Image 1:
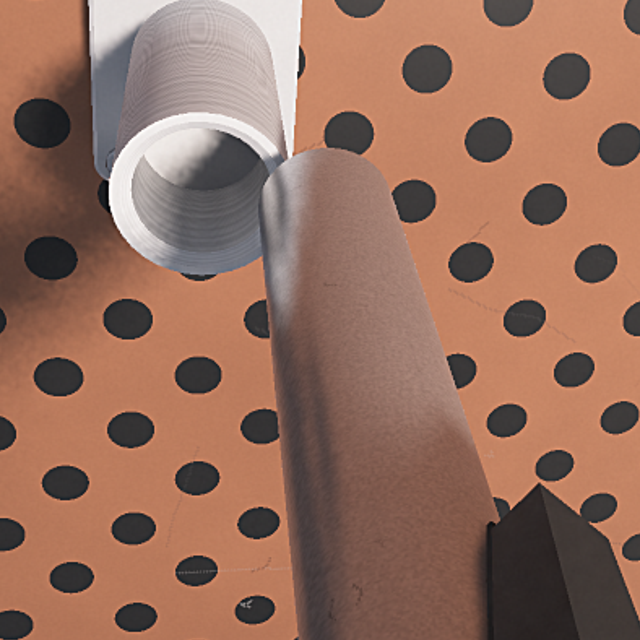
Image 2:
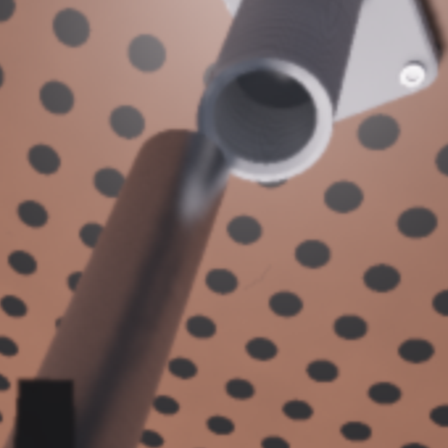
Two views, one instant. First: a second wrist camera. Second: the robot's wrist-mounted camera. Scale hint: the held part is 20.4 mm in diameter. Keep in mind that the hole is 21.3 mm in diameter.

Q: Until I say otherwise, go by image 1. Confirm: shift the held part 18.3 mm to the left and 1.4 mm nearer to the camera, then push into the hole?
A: Yes. It's already straight, so go ahead.
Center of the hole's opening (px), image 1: (202, 197)
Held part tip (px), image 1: (326, 209)
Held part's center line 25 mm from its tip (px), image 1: (343, 293)
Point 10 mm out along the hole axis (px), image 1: (202, 226)
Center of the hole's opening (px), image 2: (262, 123)
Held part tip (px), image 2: (181, 172)
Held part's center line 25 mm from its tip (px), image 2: (152, 243)
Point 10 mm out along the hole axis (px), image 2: (254, 149)
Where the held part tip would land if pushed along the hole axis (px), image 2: (186, 158)
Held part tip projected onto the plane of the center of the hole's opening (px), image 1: (322, 194)
